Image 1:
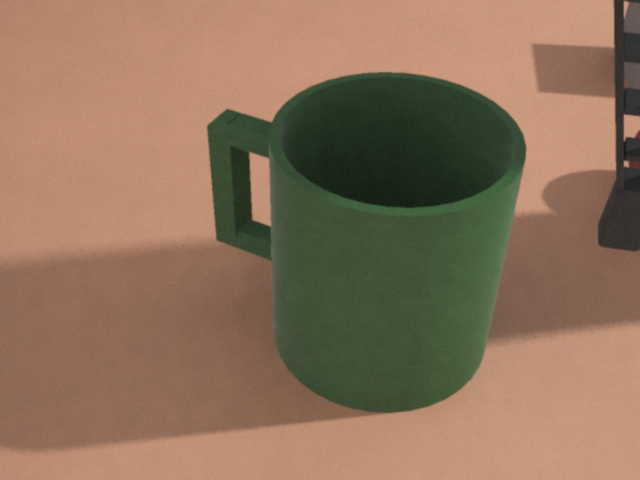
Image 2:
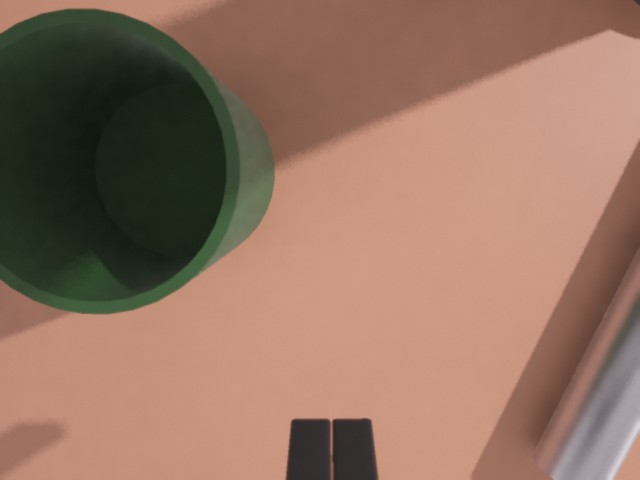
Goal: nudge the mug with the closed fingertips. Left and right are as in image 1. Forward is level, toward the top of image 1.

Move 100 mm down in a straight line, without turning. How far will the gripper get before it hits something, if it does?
All the way
